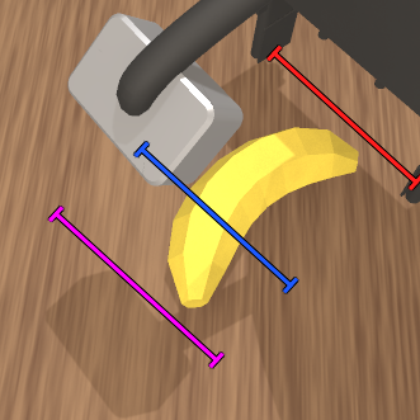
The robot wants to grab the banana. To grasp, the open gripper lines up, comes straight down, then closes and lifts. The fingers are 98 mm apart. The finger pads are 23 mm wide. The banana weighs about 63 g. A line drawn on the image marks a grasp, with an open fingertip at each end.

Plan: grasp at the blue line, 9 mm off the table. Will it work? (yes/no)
yes
